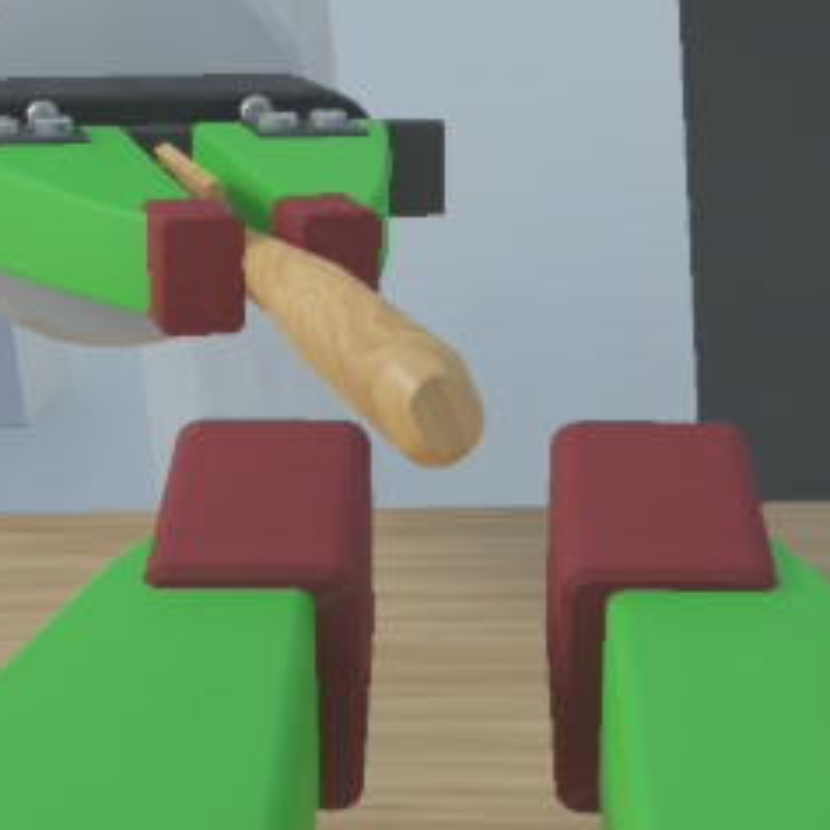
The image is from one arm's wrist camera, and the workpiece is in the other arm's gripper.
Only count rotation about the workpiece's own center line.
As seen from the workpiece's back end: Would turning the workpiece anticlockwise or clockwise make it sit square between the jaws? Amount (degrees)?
Anticlockwise, 25 deg
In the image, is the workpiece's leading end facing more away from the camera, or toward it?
Toward
